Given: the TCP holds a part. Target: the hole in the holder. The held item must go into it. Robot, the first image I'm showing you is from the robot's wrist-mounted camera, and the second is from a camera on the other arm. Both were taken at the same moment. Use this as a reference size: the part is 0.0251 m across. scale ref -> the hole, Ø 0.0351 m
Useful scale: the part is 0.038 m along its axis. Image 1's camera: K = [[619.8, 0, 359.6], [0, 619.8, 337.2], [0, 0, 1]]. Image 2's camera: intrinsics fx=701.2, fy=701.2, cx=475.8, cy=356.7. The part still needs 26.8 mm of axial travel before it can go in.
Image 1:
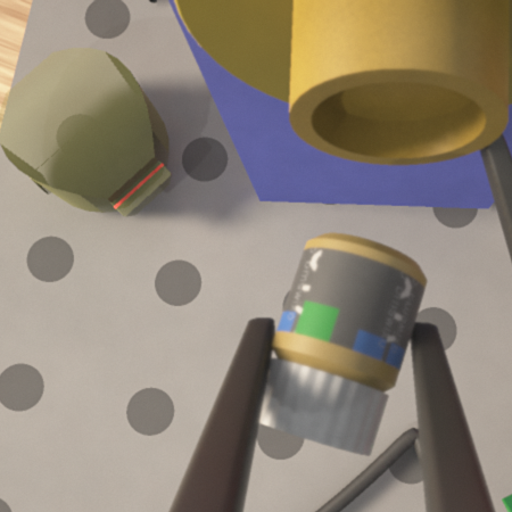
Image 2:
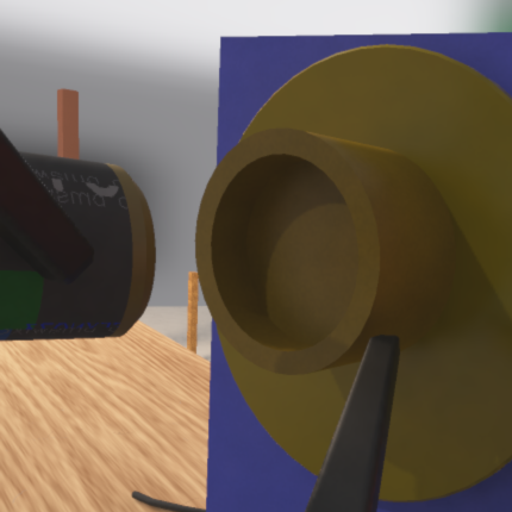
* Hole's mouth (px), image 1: (397, 125)
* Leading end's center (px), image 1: (369, 254)
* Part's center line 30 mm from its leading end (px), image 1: (323, 399)
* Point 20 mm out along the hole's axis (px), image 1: (395, 221)
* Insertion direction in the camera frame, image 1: [0.03, -1.00, 0.09]
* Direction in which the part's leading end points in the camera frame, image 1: [0.30, -0.95, 0.12]
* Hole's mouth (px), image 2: (280, 254)
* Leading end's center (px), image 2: (126, 253)
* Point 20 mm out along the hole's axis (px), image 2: (187, 255)
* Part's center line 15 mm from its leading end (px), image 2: (9, 246)
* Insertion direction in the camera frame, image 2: [0.47, -0.13, 0.87]
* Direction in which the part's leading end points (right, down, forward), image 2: [0.69, -0.05, 0.72]
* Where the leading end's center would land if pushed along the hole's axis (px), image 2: (259, 252)
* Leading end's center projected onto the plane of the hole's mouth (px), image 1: (373, 125)
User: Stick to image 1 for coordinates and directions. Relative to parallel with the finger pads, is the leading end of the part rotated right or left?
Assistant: Right
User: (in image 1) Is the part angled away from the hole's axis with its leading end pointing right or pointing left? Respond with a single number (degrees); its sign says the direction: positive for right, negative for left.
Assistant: 16
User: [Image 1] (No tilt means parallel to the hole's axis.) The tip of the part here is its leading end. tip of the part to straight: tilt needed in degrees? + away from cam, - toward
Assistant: -2°
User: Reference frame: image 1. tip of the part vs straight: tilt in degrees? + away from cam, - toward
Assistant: +2°
